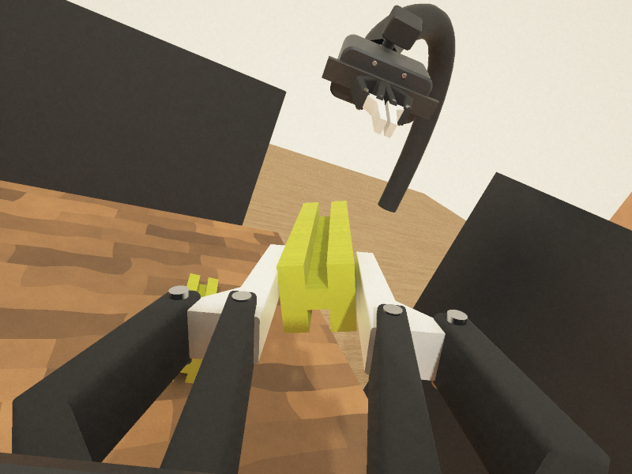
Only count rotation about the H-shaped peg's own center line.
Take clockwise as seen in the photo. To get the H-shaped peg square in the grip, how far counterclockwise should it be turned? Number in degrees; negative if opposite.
-8.1
